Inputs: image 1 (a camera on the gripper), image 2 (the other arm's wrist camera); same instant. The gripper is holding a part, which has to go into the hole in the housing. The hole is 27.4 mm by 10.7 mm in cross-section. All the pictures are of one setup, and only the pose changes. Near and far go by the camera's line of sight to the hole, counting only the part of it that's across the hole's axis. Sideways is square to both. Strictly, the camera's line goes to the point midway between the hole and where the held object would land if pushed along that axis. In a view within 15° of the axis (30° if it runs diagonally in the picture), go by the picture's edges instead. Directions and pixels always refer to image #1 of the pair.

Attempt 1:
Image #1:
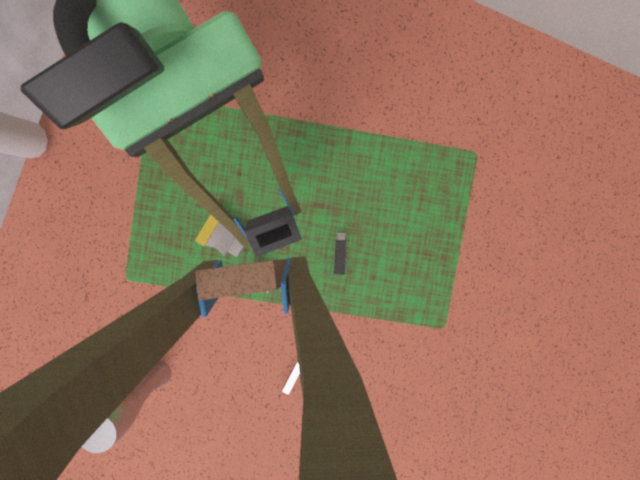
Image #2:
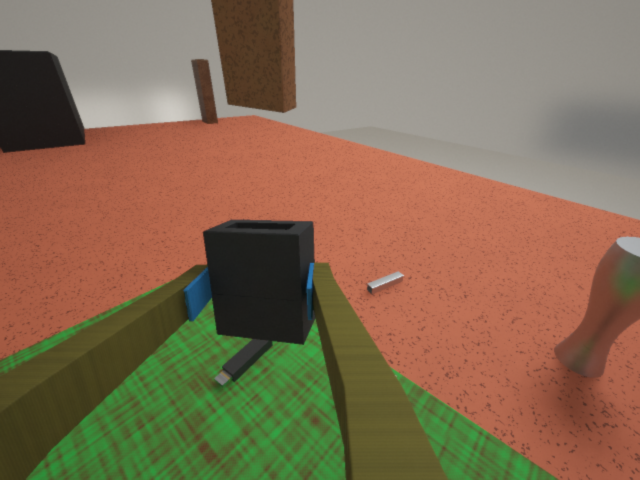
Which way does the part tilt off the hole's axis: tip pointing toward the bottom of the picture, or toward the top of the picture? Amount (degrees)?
down, 17°
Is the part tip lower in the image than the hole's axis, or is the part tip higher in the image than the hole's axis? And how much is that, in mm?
lower, 10 mm
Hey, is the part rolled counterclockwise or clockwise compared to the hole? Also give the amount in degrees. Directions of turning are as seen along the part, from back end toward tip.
clockwise, 13°
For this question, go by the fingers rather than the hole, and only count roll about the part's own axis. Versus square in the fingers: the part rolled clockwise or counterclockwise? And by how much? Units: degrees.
counterclockwise, 5°
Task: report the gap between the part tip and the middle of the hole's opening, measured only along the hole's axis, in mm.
47 mm

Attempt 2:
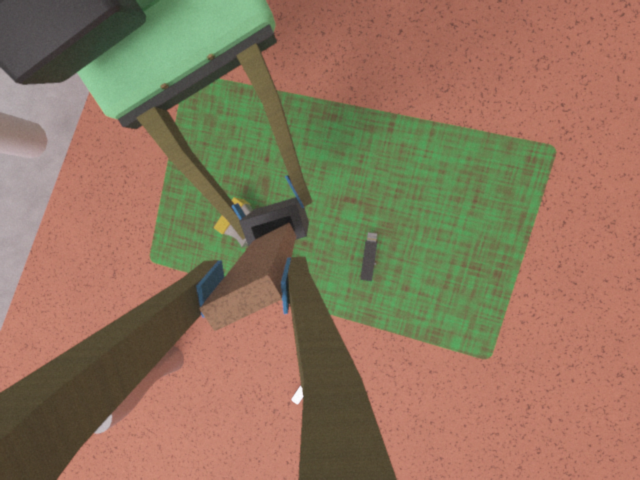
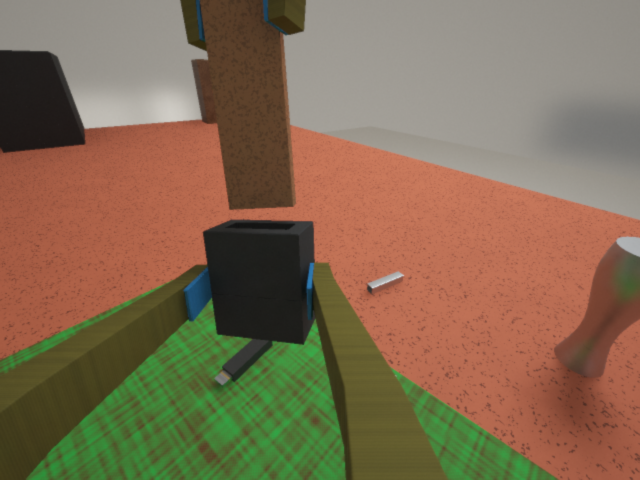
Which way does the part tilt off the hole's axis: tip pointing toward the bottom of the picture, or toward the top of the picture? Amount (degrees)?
down, 1°
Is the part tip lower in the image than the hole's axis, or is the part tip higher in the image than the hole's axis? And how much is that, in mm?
lower, 5 mm
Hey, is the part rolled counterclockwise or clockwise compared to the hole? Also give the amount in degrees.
counterclockwise, 10°
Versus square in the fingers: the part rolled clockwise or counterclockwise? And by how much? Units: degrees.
counterclockwise, 24°
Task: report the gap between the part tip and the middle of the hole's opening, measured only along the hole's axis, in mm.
7 mm

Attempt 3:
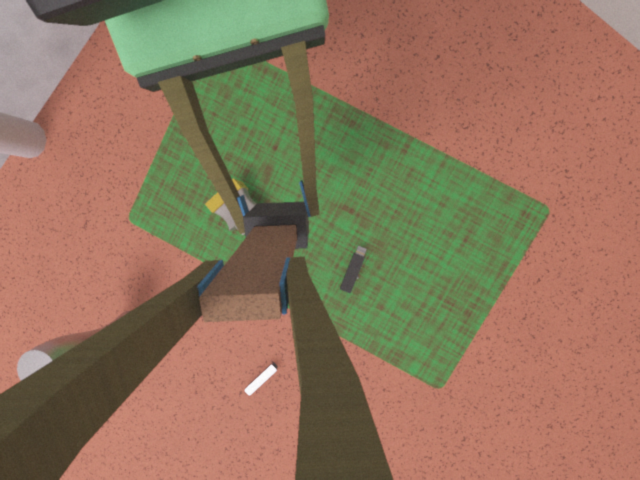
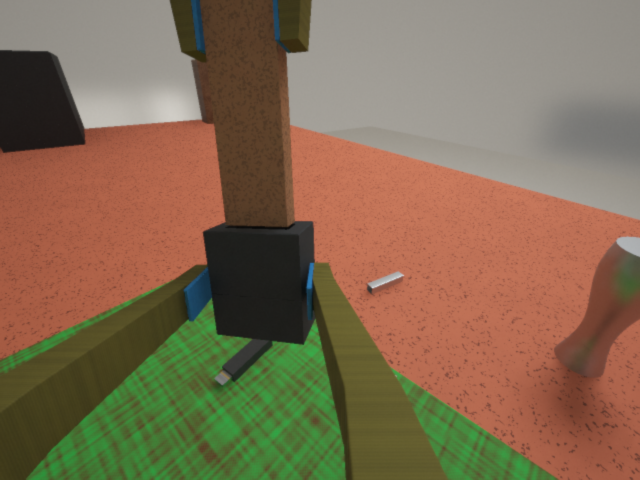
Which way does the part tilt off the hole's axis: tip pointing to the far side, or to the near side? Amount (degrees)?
0°
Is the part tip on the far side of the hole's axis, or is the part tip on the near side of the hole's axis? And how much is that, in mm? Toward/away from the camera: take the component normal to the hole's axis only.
0 mm
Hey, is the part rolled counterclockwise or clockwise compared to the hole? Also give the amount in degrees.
0°
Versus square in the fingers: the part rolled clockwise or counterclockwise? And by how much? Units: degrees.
0°
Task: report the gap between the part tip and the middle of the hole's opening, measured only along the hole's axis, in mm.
1 mm
